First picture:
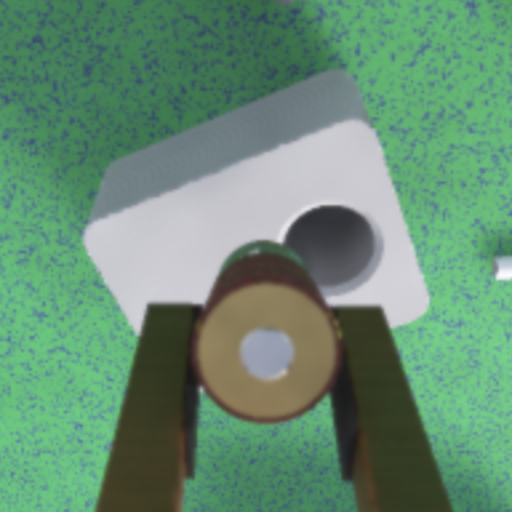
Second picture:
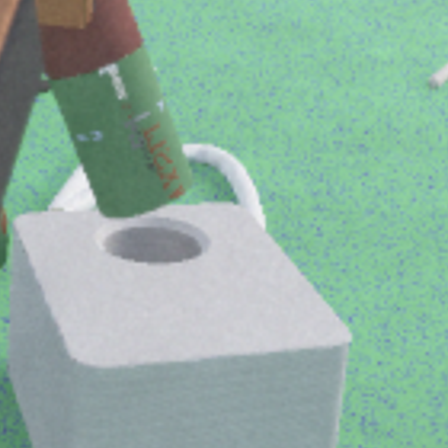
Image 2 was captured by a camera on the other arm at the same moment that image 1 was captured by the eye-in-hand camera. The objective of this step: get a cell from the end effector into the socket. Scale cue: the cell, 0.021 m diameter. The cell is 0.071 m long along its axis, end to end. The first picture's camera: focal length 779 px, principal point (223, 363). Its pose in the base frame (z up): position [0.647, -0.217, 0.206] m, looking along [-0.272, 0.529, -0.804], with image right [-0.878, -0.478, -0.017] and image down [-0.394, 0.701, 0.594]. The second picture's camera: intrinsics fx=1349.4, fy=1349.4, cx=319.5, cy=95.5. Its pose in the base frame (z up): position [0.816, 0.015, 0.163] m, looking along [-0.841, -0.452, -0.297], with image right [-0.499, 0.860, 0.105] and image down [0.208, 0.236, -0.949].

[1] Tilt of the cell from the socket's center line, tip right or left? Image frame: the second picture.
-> Right
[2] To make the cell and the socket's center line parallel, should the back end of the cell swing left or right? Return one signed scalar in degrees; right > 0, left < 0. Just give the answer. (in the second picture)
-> 23
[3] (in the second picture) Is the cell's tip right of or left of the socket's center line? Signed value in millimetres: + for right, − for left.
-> -2
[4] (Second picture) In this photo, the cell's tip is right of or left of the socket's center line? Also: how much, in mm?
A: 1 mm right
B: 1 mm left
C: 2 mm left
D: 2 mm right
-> C
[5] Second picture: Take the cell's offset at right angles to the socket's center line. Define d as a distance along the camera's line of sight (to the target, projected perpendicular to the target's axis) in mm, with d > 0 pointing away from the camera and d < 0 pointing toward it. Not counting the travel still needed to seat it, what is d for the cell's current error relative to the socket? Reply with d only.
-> -16
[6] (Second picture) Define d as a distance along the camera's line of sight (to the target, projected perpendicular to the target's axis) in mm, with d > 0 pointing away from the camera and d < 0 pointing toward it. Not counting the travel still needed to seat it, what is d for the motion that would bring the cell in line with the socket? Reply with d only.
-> 16
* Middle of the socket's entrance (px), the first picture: (329, 250)
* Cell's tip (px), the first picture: (263, 286)
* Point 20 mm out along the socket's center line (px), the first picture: (337, 293)
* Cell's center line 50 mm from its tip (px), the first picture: (265, 326)
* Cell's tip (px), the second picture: (147, 196)
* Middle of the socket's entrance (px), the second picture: (152, 239)
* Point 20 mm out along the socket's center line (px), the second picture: (158, 156)
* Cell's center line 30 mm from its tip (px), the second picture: (98, 67)
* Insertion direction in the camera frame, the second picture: [-0.10, 0.95, 0.30]
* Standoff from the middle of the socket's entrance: 17 mm
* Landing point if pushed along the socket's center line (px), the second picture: (142, 269)
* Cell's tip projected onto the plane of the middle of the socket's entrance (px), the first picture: (261, 251)
